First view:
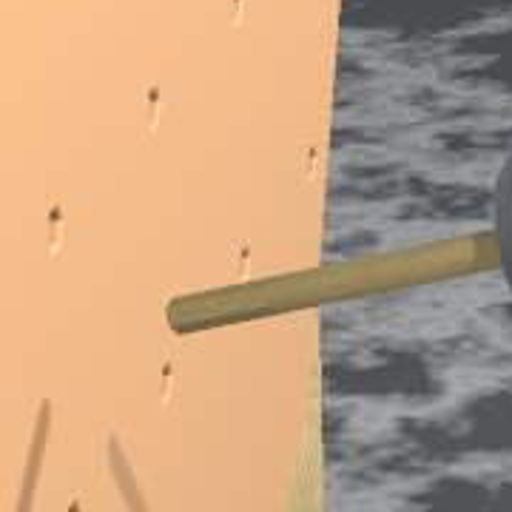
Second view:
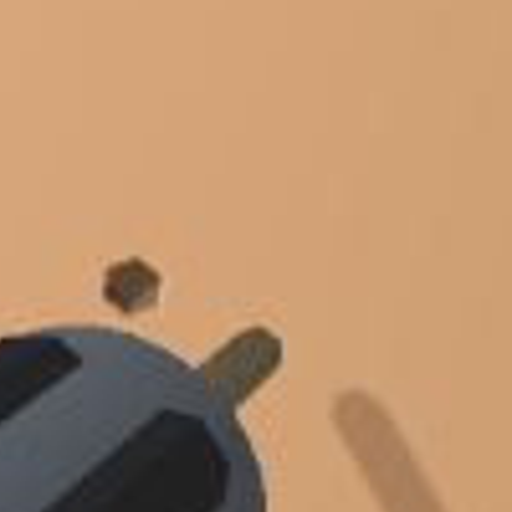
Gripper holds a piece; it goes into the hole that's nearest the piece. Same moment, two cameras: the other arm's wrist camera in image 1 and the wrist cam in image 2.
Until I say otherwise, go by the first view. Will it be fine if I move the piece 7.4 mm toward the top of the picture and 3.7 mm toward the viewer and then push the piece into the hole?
No. Tilt the piece's back end 15.4 deg toward the bottom of the picture and 7.2 deg away from the viewer, pivoting on its tip. Twist it 6.6 deg clockwise, as seen from its back end. Then make that move, and guide it straight in.
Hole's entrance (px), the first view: (55, 229)
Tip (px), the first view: (172, 317)
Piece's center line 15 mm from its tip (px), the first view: (325, 285)
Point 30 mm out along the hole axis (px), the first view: (376, 249)
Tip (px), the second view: (258, 350)
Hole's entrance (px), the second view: (134, 288)
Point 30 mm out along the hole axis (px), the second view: (131, 423)
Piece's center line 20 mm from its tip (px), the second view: (173, 426)
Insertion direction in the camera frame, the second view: [0.13, -0.18, 0.97]
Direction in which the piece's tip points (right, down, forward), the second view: [0.41, -0.13, 0.90]
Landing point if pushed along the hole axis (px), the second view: (252, 304)
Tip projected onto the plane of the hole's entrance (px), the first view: (61, 308)
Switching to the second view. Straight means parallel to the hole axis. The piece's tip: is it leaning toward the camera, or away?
away
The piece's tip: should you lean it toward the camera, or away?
toward
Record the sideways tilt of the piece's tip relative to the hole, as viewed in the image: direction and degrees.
Right, 16.5°
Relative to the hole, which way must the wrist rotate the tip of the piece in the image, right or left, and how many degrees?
Left, 16.5 degrees
